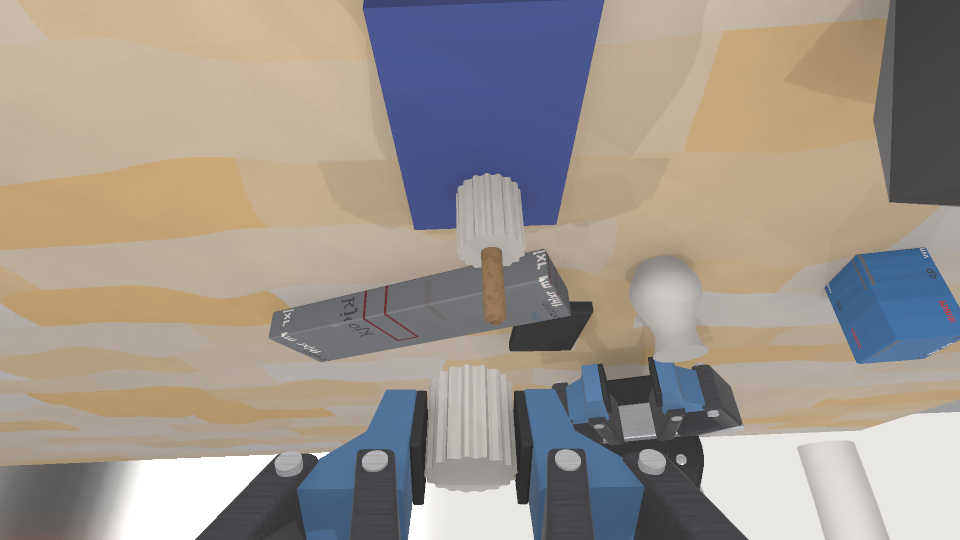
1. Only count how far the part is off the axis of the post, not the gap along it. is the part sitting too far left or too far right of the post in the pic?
too far left

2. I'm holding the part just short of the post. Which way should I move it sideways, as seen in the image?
Right.

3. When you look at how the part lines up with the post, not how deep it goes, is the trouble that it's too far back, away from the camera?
No

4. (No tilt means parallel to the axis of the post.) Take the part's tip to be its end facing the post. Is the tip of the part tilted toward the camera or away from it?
away

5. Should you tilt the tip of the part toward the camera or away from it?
toward

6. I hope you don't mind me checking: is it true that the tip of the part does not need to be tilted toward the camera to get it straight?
No
